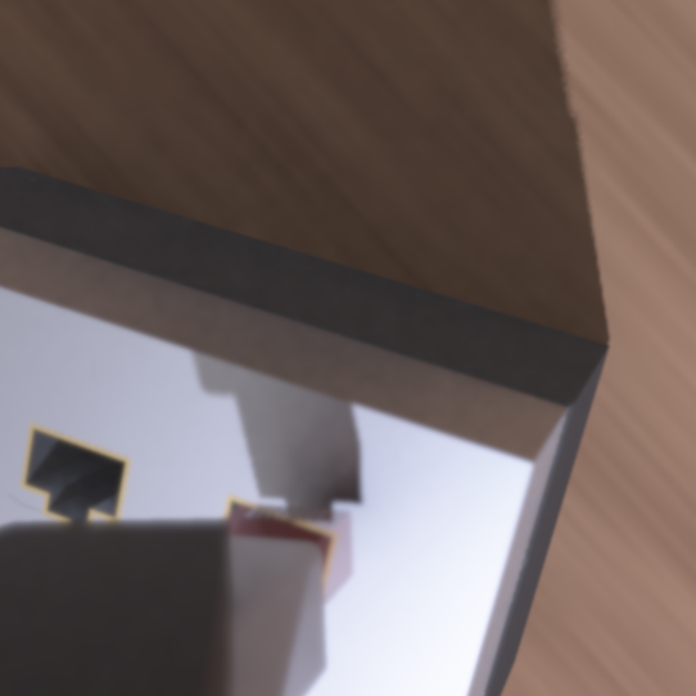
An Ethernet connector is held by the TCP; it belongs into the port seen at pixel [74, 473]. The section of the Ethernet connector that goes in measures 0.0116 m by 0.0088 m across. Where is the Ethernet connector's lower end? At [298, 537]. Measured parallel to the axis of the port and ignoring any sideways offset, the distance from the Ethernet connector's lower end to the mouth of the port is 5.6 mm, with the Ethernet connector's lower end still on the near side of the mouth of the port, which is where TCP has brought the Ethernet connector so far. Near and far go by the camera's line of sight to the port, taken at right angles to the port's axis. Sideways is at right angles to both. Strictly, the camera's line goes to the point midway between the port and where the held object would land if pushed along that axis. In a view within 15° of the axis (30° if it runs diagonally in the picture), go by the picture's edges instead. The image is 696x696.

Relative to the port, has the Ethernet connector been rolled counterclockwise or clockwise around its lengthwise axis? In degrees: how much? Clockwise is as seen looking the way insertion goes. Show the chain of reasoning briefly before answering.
Across its tip, its midline runs from [296, 495] to [300, 579]
Matched to the port, that would run from [308, 497] to [289, 576]
So it's rolled about 16° counterclockwise
Answer: counterclockwise, 16°
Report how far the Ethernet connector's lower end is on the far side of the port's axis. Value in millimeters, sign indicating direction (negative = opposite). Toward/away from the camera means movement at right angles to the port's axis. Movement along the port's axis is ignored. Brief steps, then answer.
Tip at [298, 537], port at [74, 473]
Gap along the axis ≈ 5.6 mm
Pushed straight in, it lands at [319, 518]
Its miss has a component of 182.3 px towards the camera
Scale that way ≈ 7.91 px/mm
Offset = 182.3 / 7.91 = 23.0 mm
Answer: -23.0
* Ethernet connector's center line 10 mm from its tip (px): [254, 576]
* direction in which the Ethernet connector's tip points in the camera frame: [0.27, -0.18, 0.95]
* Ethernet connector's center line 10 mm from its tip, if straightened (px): [254, 576]
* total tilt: 0°
